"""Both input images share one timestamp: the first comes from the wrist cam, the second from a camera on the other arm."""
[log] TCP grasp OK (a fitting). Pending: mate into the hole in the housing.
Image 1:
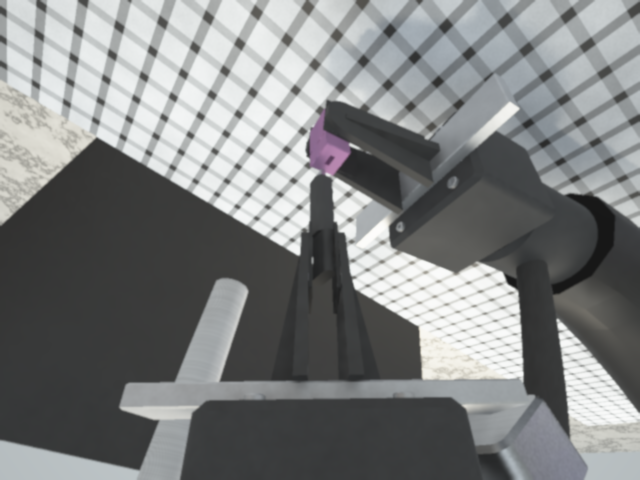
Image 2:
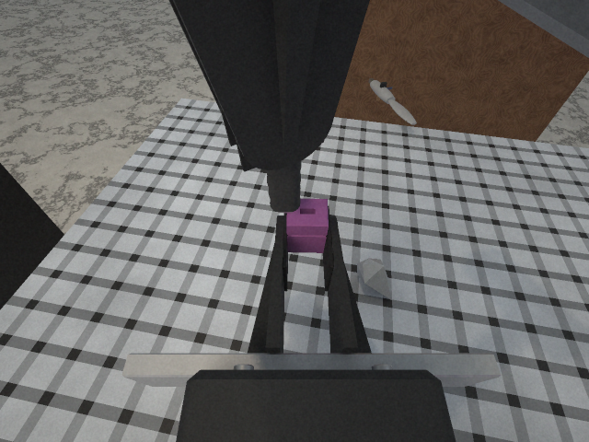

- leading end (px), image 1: [320, 172]
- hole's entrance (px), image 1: [329, 160]
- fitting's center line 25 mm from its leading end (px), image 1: [321, 219]
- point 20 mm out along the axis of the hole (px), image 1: [331, 197]
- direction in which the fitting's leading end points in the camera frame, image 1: [-0.02, -0.82, 0.57]
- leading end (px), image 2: [285, 210]
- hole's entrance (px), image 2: [307, 211]
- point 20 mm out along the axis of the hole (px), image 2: [310, 175]
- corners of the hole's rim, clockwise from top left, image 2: [299, 208], [315, 208], [315, 214], [299, 214]
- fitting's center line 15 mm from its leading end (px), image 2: [284, 184]
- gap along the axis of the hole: 0.2 mm
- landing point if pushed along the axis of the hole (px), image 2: [285, 210]
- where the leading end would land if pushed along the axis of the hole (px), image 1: [320, 172]
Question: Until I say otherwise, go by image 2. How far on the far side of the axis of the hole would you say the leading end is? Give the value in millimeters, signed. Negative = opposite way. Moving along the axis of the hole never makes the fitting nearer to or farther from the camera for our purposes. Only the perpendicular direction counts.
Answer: +0.2
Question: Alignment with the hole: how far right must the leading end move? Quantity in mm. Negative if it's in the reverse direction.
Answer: +7.5
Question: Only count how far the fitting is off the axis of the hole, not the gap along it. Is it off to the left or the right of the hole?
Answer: left
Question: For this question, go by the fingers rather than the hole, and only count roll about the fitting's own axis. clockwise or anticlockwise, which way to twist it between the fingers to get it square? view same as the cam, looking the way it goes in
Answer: anticlockwise
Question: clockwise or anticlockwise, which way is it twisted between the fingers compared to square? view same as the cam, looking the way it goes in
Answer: clockwise
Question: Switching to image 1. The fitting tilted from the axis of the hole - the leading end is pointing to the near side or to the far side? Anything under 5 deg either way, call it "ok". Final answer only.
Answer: ok
